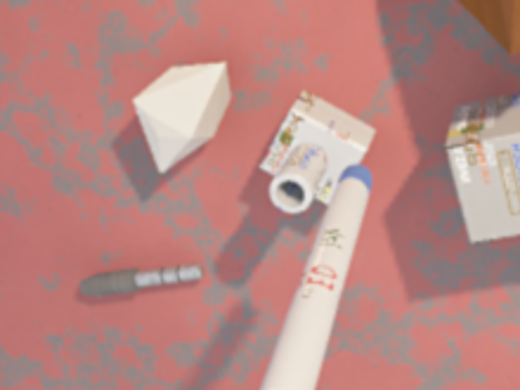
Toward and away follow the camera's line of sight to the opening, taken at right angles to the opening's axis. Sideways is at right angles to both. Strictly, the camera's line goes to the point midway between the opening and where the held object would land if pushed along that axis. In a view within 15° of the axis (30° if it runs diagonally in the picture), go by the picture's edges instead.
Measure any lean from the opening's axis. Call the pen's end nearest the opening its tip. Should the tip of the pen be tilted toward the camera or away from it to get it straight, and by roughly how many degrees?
Toward the camera, 6°
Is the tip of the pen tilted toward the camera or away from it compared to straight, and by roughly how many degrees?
Away from the camera, 6°
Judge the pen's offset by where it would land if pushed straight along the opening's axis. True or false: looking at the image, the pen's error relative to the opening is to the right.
True
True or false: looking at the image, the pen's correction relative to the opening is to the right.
False
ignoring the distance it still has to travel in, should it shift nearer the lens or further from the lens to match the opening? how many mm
further from the lens, 29.1 mm
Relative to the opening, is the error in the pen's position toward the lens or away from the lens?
Toward the lens
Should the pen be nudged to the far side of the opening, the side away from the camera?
Yes
